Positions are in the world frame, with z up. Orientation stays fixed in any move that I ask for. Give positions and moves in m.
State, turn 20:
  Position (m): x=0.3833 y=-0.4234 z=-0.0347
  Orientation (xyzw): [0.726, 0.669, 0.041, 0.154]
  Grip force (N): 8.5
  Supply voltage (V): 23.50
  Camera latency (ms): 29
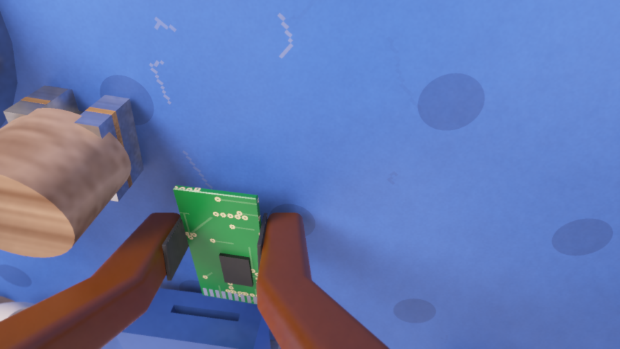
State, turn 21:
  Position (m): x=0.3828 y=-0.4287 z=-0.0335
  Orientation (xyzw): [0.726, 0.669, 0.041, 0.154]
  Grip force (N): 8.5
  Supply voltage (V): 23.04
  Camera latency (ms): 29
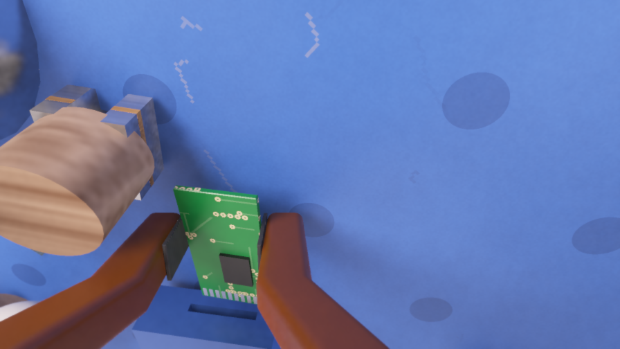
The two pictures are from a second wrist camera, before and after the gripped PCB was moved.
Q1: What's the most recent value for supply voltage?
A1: 23.04 V
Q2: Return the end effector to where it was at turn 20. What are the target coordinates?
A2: x=0.3833 y=-0.4234 z=-0.0347
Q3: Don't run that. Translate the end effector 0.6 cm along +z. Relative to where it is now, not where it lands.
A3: x=0.0000 y=0.0000 z=0.0060
